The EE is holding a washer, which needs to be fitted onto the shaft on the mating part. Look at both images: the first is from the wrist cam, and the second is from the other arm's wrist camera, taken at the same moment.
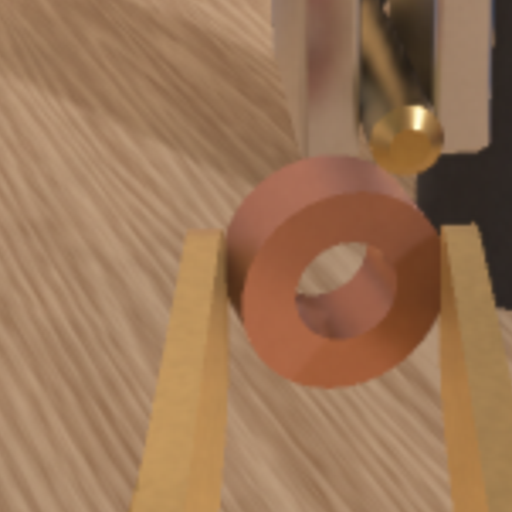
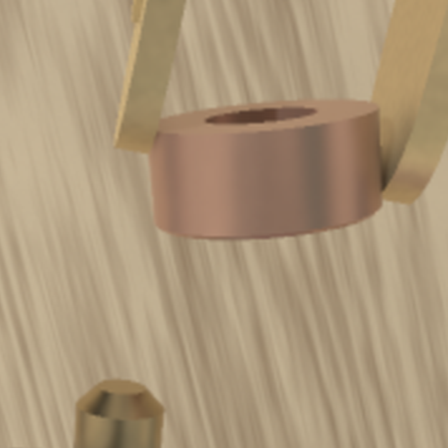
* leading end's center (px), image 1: (319, 248)
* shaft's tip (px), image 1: (410, 148)
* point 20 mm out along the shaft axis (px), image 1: (461, 268)
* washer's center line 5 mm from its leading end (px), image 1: (339, 280)
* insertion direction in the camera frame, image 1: [-0.15, -0.29, 0.95]
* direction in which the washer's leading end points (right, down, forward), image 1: [-0.30, -0.27, 0.91]
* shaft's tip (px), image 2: (121, 386)
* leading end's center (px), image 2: (266, 216)
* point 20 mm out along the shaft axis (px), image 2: (142, 87)
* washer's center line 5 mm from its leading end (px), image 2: (262, 141)
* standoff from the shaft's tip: 11.9 mm
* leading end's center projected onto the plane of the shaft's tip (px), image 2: (249, 386)
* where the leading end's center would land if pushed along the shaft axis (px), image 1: (299, 178)

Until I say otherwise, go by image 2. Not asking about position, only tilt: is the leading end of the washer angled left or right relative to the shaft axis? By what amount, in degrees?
right, 9°

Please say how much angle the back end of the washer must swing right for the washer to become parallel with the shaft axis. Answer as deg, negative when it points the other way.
9

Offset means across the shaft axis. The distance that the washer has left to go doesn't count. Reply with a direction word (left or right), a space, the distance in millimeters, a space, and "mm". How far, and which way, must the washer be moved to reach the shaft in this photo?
left 8.7 mm

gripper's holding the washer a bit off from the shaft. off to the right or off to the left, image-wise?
to the right

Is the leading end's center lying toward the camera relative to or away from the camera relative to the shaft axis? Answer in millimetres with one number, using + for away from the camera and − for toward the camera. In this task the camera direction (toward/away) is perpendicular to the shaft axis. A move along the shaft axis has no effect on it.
2.7

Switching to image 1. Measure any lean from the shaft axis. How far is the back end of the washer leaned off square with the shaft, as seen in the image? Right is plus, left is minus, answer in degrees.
9°

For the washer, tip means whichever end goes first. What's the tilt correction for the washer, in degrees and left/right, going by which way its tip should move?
9° right
